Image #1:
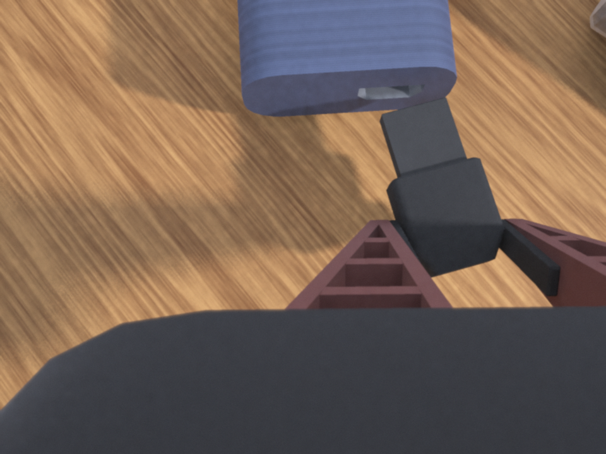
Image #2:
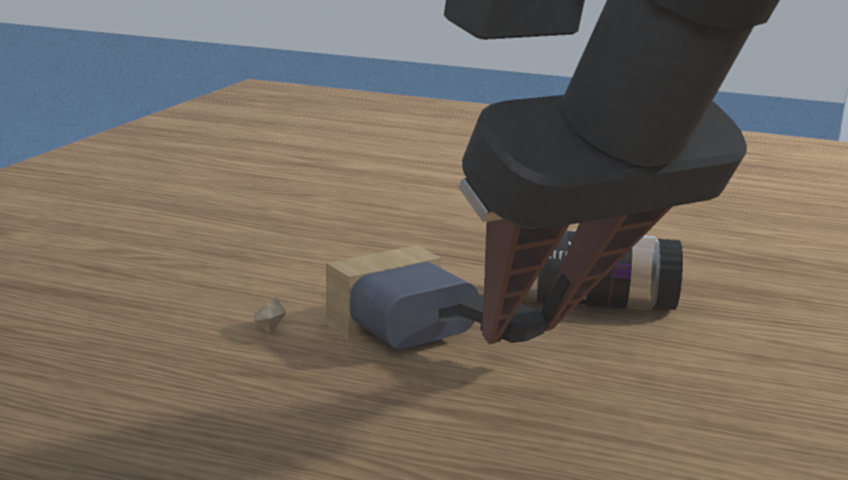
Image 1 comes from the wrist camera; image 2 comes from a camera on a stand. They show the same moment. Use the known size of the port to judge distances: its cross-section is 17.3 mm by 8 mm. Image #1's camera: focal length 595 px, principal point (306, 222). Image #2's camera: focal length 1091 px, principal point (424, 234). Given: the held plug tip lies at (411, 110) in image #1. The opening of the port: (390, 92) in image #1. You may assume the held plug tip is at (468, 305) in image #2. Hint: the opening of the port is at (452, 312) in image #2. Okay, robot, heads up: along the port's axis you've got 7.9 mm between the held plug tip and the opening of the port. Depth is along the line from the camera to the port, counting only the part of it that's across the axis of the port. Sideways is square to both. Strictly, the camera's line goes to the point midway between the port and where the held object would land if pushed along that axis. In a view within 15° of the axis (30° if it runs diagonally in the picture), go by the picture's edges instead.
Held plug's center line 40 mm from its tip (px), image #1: (460, 260)
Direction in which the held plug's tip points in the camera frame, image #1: [-0.27, -0.95, 0.19]
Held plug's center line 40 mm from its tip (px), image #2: (532, 329)
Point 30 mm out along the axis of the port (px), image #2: (489, 334)
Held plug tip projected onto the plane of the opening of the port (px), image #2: (459, 300)
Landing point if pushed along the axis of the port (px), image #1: (408, 82)
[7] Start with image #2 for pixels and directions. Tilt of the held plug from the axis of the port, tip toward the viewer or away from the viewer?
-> Toward
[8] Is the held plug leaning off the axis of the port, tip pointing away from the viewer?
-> No
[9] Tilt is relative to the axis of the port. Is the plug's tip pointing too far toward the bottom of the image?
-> Yes
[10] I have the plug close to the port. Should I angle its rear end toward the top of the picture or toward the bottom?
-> Bottom
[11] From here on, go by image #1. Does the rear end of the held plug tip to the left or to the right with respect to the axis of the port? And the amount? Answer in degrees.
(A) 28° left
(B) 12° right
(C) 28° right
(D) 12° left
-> B
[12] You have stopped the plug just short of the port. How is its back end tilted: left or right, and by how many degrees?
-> Right, 12°
